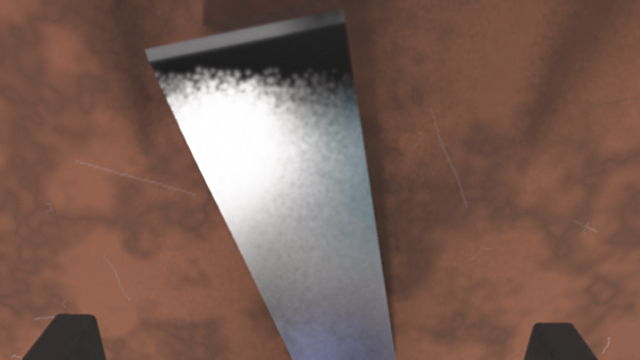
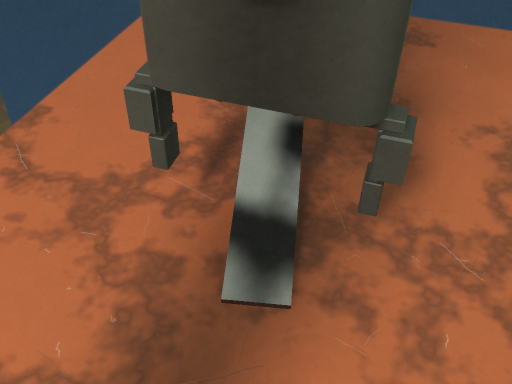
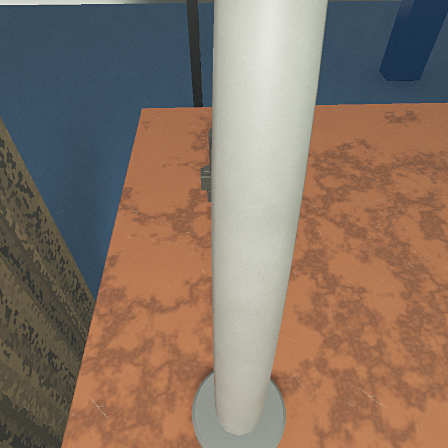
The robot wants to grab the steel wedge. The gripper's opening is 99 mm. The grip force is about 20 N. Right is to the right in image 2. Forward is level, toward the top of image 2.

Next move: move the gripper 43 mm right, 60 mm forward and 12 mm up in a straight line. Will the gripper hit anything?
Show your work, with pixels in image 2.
Path of the gripper's tip: (263, 181) to (336, 98)
Height above the table: 40 mm to 52 mm
Nothing is in the way.
Answer: No
